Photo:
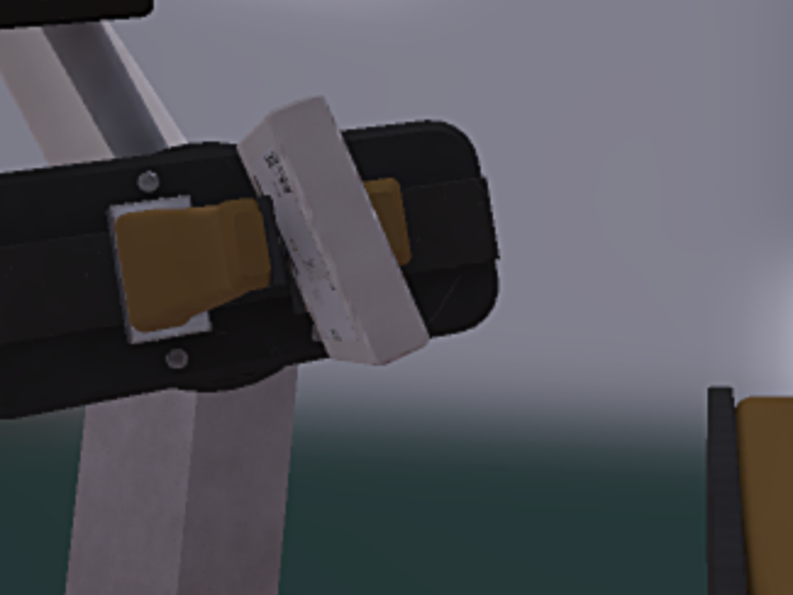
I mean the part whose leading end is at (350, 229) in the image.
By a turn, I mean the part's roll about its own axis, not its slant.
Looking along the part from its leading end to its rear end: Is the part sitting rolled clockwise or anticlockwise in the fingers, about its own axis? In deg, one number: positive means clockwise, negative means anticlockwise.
-14
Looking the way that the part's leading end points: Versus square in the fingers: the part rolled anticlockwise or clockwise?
clockwise
